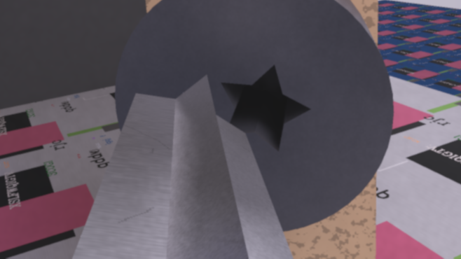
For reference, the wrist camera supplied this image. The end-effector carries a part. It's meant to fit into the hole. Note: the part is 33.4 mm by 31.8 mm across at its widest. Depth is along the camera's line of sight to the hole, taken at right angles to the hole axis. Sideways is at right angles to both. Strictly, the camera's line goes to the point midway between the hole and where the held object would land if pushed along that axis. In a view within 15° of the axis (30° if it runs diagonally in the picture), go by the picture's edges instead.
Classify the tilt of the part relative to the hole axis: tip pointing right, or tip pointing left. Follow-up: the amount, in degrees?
11° left
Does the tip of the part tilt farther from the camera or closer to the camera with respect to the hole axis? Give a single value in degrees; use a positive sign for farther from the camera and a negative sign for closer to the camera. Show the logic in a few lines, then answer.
Tip at [184, 130]
50 mm back along its center line: [185, 217]
If it were straight, that would be at [119, 237]
The difference has a component of 40.2 px closer to the camera
At about 4.38 px/mm, that's 40.2 / 4.38 = 9.2 mm
Its back end leans asin(9.2 / 50) = 11° that way, so its tip points farther from the camera
Final answer: 11
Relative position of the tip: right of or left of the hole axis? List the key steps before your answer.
Tip at [184, 130], hole at [261, 109]
Gap along the axis ≈ 42.8 mm
Pushed straight in, it lands at [213, 83]
Its miss has a component of 54.5 px left
Scale that way ≈ 2.74 px/mm
Offset = 54.5 / 2.74 = 19.9 mm
Final answer: Left
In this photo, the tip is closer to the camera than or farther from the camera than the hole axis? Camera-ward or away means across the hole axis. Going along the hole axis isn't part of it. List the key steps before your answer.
Tip at [184, 130], hole at [261, 109]
Gap along the axis ≈ 42.8 mm
Pushed straight in, it lands at [213, 83]
Its miss has a component of 4.6 px closer to the camera
Scale that way ≈ 2.53 px/mm
Offset = 4.6 / 2.53 = 1.8 mm
Final answer: Closer
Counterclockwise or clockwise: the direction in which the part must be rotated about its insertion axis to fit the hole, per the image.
counterclockwise
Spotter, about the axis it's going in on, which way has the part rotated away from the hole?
Clockwise
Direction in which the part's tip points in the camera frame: [-0.04, -0.17, 0.98]
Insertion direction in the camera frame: [0.22, -0.27, 0.94]
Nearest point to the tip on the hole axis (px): [246, 164]
